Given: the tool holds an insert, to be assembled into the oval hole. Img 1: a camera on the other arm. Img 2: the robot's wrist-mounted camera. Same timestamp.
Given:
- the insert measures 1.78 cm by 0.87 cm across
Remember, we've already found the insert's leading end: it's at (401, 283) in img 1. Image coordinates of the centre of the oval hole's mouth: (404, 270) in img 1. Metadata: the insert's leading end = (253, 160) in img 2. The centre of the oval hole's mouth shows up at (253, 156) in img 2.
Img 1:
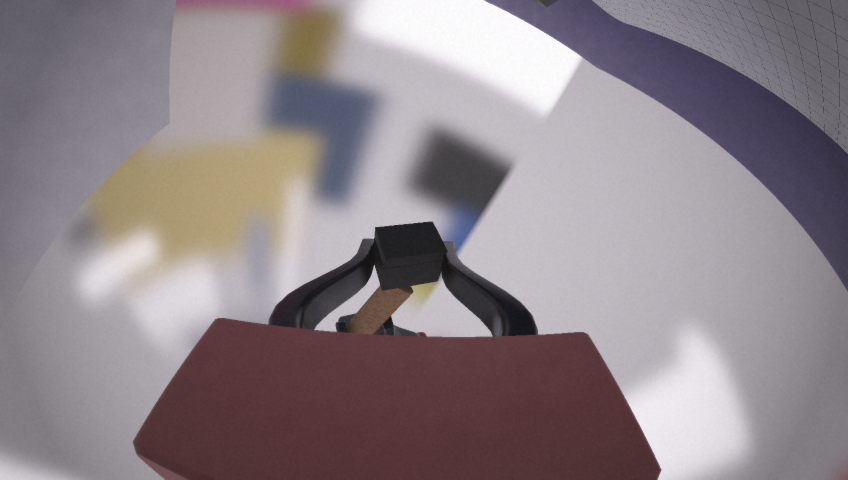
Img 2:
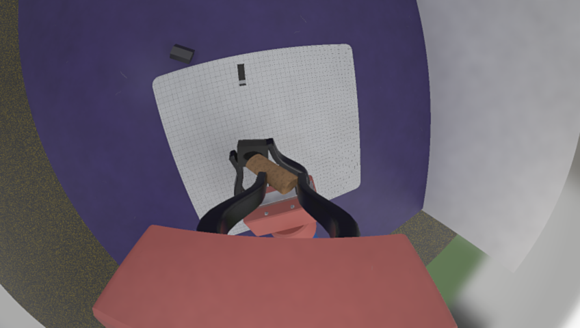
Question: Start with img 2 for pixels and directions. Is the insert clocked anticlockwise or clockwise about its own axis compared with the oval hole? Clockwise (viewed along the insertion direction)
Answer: anticlockwise
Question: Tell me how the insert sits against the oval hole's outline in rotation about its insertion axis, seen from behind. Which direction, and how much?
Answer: Counterclockwise, 28 degrees
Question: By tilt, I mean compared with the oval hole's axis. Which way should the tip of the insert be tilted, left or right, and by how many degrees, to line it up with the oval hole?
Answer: Right, 29 degrees
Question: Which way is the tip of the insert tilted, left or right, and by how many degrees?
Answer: Left, 29 degrees
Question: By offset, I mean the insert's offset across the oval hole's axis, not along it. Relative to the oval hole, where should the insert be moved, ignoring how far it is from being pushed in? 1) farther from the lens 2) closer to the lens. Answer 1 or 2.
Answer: 1
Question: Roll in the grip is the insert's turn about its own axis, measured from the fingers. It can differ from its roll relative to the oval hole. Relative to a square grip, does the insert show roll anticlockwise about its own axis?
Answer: yes
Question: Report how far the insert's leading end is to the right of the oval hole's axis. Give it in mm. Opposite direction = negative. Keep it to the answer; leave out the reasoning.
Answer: 0.0
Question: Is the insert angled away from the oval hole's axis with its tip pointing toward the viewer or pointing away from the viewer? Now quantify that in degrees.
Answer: toward, 1°
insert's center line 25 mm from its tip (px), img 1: (378, 308)
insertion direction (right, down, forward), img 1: [0.16, -0.70, -0.69]
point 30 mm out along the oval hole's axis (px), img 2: (253, 169)
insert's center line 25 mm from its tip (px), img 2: (268, 170)
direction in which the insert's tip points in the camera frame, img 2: [-0.63, -0.35, 0.70]
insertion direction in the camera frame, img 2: [-0.16, -0.39, 0.91]
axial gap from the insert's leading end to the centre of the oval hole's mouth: 13.2 mm
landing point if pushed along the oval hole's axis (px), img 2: (253, 155)
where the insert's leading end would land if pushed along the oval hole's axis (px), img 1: (404, 268)
